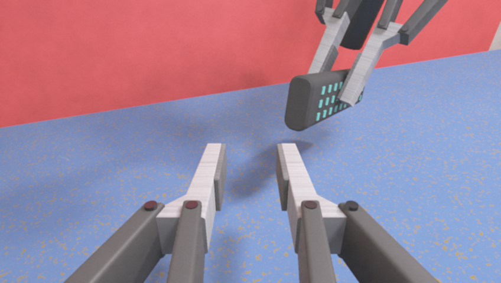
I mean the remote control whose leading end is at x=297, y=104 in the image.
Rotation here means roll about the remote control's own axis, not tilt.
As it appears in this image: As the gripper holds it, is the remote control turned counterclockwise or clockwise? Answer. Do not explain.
Counterclockwise

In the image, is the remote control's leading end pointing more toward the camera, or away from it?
Toward

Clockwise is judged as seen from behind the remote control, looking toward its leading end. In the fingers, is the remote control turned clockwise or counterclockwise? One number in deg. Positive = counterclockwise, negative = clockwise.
-8
